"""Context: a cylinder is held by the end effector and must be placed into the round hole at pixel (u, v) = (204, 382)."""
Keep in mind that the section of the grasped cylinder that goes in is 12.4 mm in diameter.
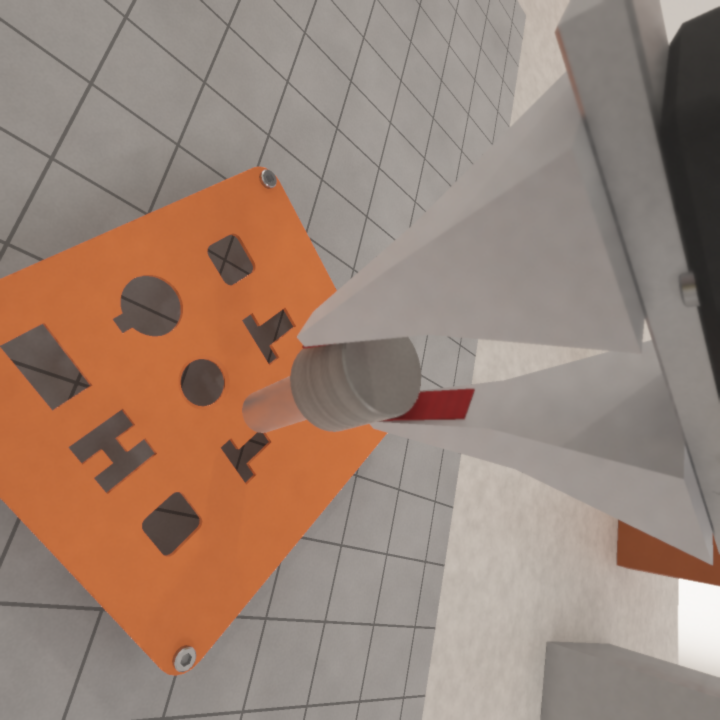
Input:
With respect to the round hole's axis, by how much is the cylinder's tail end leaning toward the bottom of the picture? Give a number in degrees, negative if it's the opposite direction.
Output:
-10
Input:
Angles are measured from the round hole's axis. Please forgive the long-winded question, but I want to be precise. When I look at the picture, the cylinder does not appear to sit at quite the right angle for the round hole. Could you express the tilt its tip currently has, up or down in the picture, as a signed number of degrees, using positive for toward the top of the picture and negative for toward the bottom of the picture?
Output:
-10°
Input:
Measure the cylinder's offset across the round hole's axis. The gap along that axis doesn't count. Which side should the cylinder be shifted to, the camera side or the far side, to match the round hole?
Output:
The camera side, 9.9 mm.
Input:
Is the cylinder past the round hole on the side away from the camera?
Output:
Yes
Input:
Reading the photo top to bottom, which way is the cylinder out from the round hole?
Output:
Toward the bottom
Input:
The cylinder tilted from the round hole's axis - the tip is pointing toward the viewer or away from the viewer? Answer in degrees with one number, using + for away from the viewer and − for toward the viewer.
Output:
4
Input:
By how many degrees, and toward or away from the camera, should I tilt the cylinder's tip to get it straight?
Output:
4 degrees, toward the camera.
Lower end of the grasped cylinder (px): [261, 411]
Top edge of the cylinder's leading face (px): [258, 391]
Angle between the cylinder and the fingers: 13 degrees
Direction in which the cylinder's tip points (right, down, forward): [-0.63, 0.26, 0.73]
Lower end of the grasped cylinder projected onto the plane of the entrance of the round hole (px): [235, 412]
